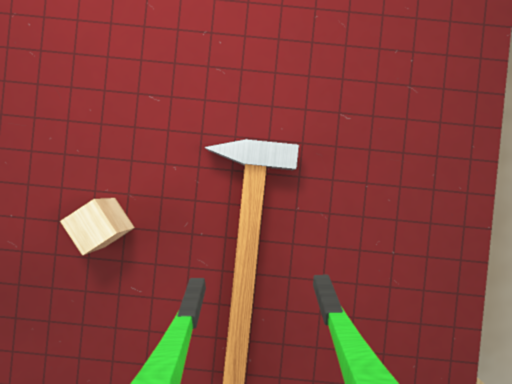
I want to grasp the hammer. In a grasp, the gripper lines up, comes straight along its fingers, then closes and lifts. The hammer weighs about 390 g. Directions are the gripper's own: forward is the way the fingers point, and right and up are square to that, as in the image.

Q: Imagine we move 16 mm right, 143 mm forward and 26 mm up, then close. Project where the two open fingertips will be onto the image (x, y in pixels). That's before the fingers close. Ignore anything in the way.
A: (240, 175) and (302, 174)

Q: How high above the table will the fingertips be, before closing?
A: 8 mm

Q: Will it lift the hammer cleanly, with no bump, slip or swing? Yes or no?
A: Yes
